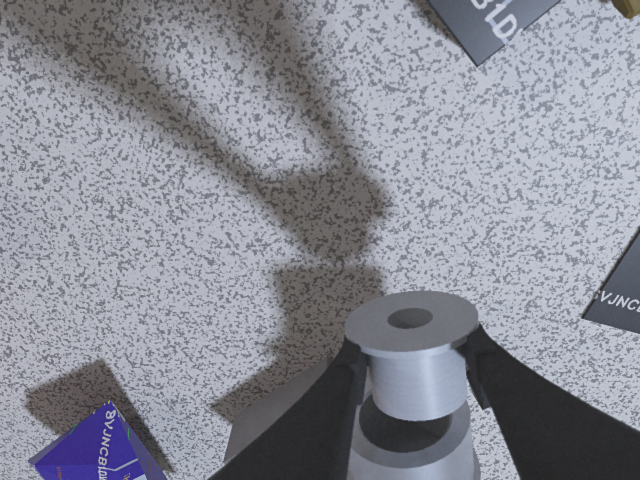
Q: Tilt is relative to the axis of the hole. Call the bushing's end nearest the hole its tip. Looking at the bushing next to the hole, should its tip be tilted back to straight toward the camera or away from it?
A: Its tip should be tilted back away from the camera.
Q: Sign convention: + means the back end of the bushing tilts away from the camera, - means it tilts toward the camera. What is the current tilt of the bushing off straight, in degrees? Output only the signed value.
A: +12
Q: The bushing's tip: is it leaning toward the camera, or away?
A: toward
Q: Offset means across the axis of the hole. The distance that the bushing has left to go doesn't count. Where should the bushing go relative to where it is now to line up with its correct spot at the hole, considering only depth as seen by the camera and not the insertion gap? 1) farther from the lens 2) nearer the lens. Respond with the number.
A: 1
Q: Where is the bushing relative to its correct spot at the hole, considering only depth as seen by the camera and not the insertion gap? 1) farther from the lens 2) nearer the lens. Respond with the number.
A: 2
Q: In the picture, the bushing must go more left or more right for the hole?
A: More left
